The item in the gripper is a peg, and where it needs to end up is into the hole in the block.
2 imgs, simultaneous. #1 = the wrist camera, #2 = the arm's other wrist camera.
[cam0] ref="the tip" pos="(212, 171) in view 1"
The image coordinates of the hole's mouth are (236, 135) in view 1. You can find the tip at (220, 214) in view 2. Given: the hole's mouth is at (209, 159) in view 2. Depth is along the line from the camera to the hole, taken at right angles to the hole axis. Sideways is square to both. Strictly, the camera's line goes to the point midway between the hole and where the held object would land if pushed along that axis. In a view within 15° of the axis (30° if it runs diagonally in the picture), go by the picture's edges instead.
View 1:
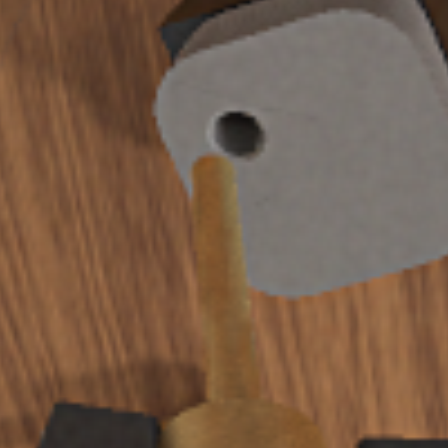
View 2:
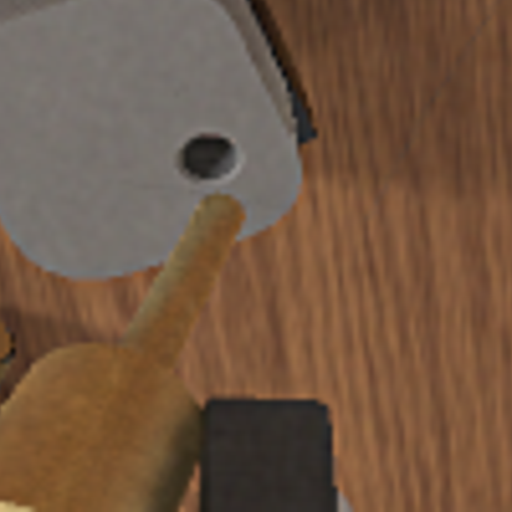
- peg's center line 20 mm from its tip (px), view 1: (223, 285)
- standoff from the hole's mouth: 10.6 mm
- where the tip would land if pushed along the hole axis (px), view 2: (216, 159)
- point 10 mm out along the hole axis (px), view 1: (220, 169)
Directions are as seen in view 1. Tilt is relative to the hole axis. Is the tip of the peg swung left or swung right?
It's swung left.
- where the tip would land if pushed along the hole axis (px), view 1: (230, 135)
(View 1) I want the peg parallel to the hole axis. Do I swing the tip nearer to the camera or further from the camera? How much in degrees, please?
5° further
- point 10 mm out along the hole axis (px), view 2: (213, 211)
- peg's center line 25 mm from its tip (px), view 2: (164, 321)
